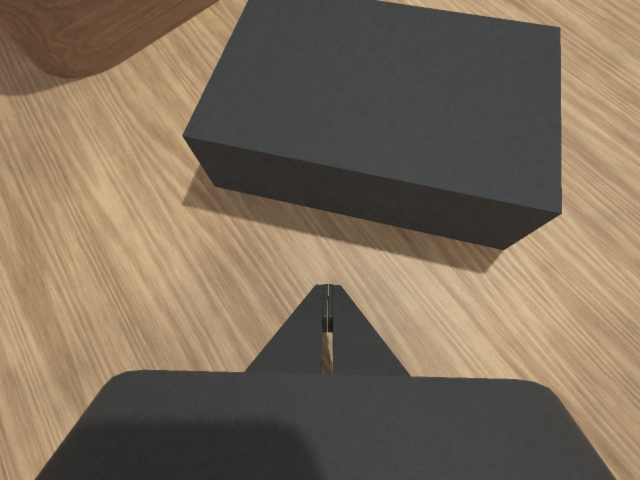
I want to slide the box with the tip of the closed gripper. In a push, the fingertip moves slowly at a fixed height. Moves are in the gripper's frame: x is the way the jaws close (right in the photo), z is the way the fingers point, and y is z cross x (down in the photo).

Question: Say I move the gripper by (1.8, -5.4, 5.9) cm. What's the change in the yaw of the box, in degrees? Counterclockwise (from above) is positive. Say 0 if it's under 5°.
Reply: 0

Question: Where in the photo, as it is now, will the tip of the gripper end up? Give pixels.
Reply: (363, 145)

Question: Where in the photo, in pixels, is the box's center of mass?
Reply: (376, 112)

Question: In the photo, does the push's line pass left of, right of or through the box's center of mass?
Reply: Through it

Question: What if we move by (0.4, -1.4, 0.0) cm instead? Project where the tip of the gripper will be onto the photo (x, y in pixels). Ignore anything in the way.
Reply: (337, 264)

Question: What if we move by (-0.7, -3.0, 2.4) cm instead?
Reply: (314, 210)

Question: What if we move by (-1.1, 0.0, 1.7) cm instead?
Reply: (306, 270)

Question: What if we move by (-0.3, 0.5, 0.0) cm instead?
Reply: (322, 299)
